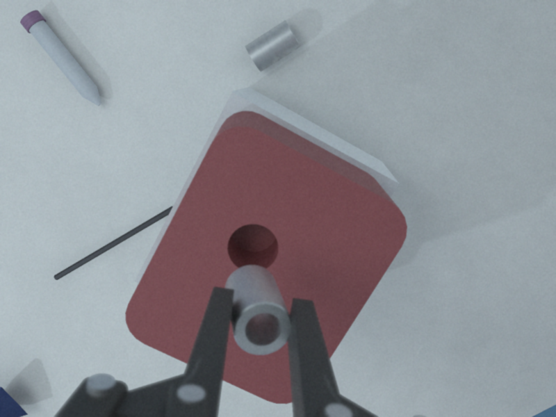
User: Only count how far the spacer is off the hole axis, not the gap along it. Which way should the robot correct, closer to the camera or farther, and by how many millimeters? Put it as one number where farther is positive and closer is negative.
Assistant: +1.0 mm
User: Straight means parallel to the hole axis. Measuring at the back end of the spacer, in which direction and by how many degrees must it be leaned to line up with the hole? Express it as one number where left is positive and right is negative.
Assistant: +9°
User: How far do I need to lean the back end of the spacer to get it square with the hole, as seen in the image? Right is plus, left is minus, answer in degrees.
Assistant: -9°
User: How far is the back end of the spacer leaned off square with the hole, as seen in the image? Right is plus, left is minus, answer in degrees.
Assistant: 9°
